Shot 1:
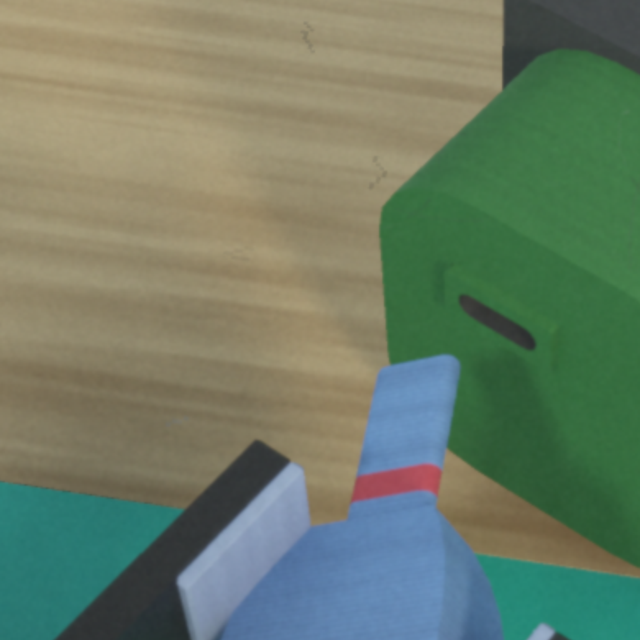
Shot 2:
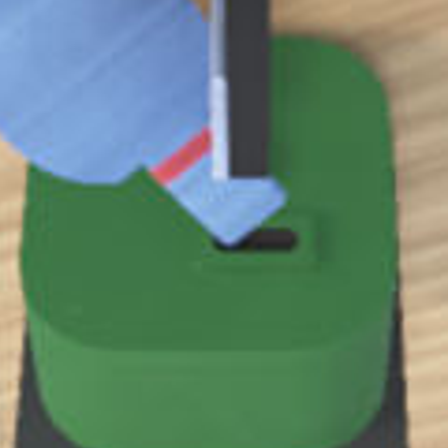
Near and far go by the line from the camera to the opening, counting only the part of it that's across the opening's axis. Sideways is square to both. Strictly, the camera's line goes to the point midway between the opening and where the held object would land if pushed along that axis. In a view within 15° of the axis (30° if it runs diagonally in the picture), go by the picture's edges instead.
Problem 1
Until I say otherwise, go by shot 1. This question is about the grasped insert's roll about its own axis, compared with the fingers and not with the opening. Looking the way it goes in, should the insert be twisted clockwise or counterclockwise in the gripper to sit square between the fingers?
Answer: It should be twisted clockwise in the gripper.
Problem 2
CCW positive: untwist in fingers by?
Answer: -26°
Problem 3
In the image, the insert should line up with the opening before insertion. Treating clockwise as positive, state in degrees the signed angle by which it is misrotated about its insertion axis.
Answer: -26°
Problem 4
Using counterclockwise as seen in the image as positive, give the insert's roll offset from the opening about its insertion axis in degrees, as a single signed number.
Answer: 26
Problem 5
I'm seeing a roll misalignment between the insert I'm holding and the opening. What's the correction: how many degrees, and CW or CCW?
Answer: 26° CW
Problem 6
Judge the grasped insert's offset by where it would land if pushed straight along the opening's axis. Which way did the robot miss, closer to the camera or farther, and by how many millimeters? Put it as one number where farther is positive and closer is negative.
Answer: -6 mm
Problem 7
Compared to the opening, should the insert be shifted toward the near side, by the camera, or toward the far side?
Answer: Toward the far side, 6 mm.
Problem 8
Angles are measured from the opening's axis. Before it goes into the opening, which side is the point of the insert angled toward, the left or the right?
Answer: It's angled toward the left.
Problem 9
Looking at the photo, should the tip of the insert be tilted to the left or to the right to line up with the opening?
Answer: To the right.
